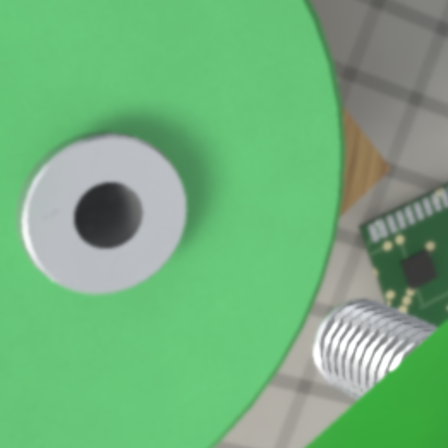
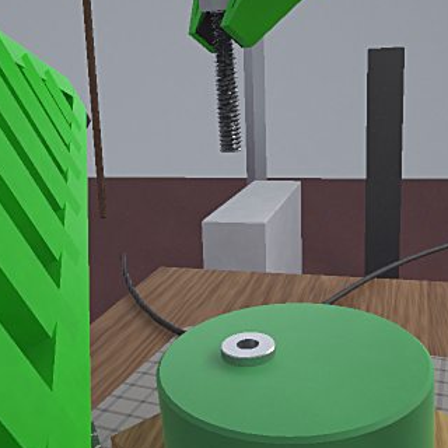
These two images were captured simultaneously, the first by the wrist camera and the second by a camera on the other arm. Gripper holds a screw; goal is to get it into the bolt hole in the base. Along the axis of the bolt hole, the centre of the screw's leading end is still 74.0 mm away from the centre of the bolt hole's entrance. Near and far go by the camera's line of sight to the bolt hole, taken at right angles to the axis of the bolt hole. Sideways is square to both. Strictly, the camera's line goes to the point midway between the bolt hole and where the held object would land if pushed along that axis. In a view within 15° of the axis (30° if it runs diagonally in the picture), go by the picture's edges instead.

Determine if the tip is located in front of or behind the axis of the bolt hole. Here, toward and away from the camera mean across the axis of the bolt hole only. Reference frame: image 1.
In front
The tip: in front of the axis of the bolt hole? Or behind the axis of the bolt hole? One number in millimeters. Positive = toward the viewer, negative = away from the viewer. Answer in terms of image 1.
0.9
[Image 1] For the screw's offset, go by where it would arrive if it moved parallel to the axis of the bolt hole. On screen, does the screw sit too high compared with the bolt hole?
Yes
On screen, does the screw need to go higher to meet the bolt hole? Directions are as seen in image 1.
No
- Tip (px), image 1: (355, 342)
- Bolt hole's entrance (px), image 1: (108, 215)
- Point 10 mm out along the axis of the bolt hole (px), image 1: (132, 228)
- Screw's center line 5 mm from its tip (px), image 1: (379, 355)
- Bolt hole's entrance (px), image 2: (247, 344)
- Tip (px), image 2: (231, 150)
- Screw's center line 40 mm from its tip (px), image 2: (223, 30)
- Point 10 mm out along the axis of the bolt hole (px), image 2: (245, 319)
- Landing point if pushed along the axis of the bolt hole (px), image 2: (248, 345)
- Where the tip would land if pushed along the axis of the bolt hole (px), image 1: (107, 205)
